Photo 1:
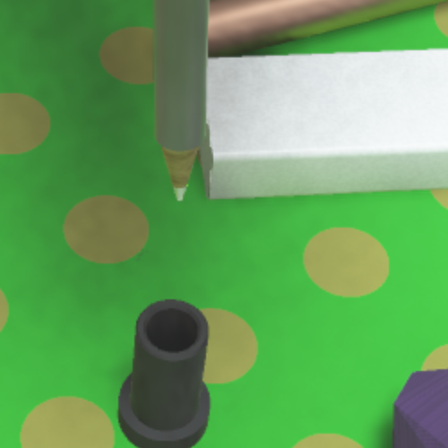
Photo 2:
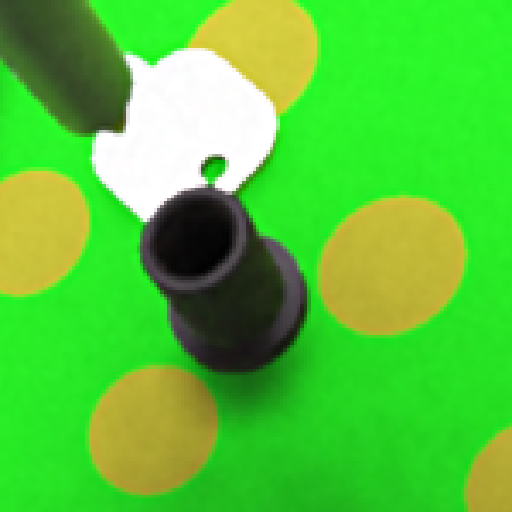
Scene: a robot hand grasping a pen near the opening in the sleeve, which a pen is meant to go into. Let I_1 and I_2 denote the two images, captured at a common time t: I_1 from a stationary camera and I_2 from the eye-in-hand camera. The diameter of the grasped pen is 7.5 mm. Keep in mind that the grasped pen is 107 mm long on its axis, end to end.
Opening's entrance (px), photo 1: [172, 328]
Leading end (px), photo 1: [179, 199]
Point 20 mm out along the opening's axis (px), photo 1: [180, 256]
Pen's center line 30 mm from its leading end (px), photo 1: [180, 45]
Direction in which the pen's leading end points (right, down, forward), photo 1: [0.02, 0.70, 0.71]
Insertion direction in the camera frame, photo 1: [-0.04, 0.62, 0.78]
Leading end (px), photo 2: [124, 132]
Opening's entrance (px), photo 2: [193, 238]
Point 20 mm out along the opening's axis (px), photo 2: [149, 173]
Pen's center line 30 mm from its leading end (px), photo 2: [43, 28]
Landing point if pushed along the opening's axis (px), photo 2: [200, 246]
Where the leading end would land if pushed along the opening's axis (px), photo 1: [166, 323]
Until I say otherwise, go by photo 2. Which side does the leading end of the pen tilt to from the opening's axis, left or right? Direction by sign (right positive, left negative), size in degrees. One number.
-2
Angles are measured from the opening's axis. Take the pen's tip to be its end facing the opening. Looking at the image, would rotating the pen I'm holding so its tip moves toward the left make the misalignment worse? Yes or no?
Yes
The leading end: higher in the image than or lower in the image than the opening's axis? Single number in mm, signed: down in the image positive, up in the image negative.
1.1
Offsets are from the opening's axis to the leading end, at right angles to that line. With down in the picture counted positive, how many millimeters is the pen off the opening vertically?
1.1 mm
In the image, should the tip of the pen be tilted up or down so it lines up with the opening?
down
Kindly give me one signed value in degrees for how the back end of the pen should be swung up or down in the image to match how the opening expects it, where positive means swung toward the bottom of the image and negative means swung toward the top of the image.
-7°
